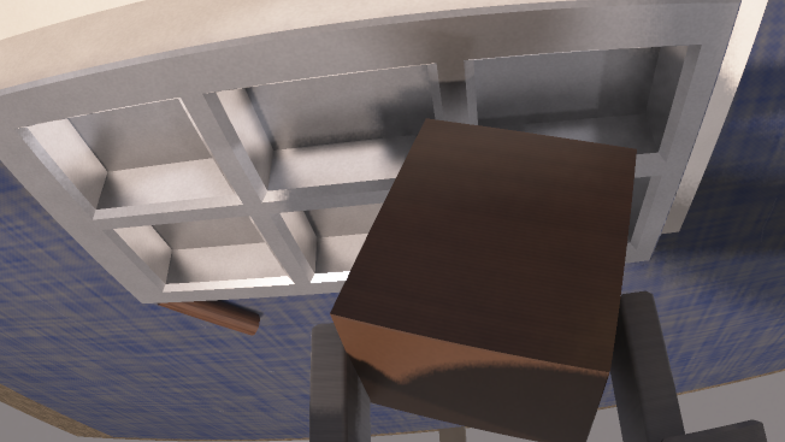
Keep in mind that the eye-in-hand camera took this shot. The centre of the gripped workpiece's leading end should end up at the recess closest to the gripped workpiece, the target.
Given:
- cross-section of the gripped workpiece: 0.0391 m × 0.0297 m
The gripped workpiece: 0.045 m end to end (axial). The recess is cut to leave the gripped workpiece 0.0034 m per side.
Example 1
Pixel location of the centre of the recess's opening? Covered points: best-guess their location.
(579, 117)
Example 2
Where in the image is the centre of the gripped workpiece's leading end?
(527, 189)
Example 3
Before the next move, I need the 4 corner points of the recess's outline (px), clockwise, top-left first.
(474, 66), (691, 51), (660, 158), (481, 175)
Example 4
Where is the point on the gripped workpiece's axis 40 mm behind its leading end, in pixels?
(476, 367)
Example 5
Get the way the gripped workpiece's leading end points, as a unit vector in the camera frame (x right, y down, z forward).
[0.24, -0.69, 0.68]
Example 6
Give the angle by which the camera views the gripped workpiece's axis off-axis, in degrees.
46°
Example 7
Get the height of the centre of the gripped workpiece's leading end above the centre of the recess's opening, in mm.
20.7 mm
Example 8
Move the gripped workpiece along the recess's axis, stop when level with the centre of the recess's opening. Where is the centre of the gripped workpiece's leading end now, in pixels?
(514, 113)
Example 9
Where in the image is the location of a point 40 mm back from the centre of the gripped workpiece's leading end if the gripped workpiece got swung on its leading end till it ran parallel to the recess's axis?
(558, 386)
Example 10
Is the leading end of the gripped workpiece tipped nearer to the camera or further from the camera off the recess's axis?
further
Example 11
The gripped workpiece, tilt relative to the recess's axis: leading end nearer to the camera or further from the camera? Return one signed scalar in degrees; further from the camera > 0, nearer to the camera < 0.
13
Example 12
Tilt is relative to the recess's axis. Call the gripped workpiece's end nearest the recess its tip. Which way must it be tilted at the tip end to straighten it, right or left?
left
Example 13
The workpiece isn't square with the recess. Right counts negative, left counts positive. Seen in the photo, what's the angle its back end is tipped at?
17°
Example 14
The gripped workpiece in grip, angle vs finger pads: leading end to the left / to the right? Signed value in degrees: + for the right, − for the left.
19
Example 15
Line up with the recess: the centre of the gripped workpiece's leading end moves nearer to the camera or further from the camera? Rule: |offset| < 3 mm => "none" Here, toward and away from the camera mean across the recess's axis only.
further
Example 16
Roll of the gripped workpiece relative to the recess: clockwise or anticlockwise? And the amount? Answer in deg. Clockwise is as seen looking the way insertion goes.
0°
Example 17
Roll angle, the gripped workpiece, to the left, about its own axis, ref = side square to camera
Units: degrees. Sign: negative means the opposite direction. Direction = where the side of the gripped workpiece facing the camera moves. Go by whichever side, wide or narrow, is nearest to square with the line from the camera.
10
